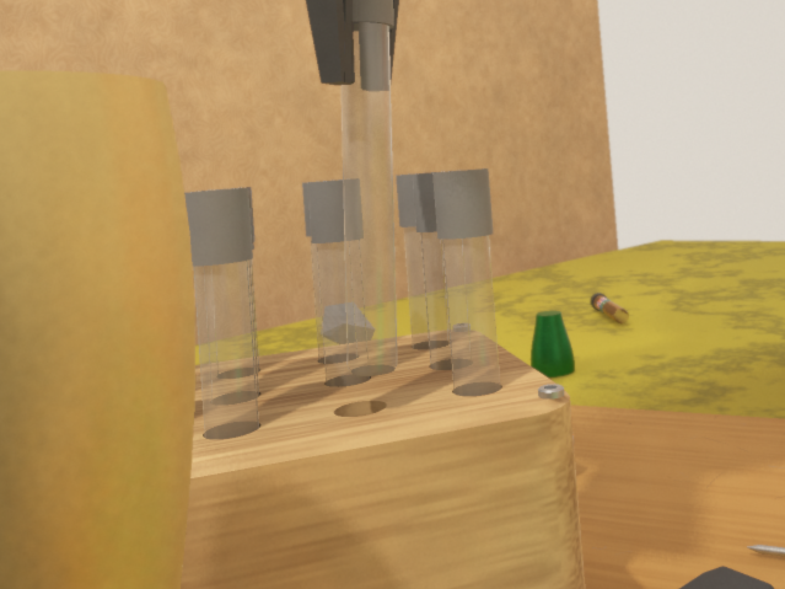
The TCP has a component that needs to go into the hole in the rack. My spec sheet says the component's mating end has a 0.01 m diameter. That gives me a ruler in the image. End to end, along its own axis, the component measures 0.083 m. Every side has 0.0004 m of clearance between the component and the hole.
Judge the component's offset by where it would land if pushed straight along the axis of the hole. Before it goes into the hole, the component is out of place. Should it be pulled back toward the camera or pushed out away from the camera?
Pushed out
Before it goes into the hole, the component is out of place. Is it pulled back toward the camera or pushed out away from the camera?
Pulled back
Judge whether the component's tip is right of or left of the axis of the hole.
right
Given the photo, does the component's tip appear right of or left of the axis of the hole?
right
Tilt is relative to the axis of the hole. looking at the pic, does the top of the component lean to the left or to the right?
right
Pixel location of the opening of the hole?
[360, 408]
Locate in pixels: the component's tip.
[372, 370]
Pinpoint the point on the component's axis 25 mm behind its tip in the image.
[369, 245]
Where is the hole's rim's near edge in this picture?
[360, 416]
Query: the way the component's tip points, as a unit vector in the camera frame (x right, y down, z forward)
[0.03, 1.00, -0.03]
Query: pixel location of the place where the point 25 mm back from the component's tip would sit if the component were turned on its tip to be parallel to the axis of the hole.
[363, 246]
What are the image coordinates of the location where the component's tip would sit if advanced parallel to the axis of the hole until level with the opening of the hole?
[375, 409]
